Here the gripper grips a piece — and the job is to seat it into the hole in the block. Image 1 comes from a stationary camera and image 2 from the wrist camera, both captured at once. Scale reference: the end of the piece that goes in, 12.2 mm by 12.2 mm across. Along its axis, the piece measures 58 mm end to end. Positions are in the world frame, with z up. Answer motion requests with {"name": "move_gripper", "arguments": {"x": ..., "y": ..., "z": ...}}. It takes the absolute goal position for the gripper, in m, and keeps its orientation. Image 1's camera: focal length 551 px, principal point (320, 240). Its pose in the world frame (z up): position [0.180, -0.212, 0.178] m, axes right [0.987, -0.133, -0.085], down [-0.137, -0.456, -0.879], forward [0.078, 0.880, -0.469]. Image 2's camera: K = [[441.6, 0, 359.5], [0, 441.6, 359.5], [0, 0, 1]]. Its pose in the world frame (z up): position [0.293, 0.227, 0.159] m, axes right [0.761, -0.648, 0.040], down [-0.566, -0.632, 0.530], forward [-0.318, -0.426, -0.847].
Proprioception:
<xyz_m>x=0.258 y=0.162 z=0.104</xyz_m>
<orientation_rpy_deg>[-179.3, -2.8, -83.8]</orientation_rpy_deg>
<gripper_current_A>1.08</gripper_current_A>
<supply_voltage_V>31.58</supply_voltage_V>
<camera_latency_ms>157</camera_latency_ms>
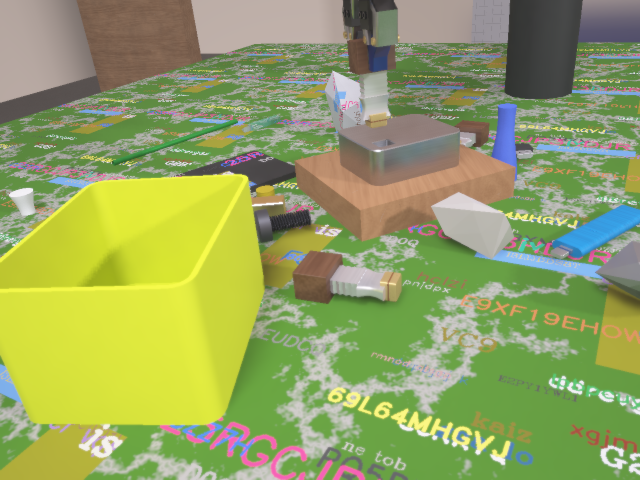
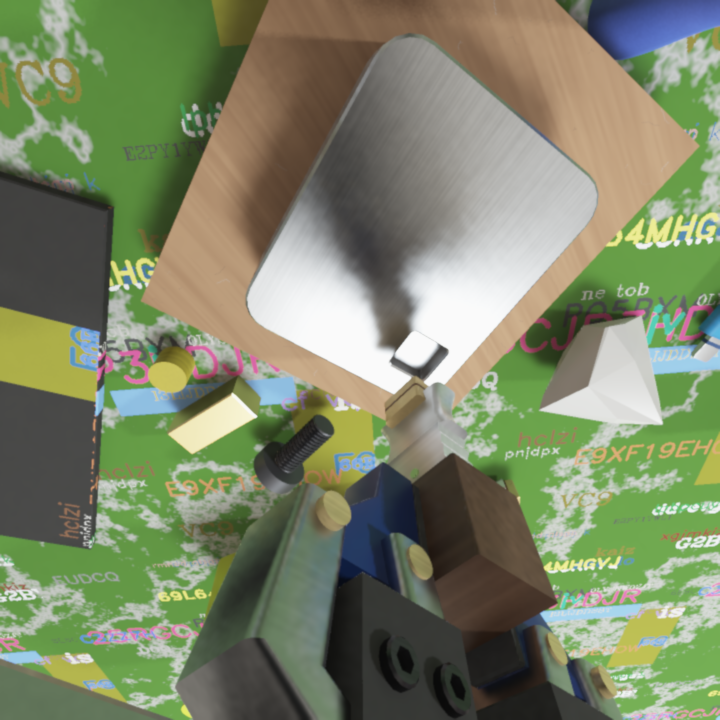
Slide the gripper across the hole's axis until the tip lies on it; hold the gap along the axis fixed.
{"name": "move_gripper", "arguments": {"x": 0.263, "y": 0.164, "z": 0.104}}
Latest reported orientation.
[-179.3, -2.8, -83.8]
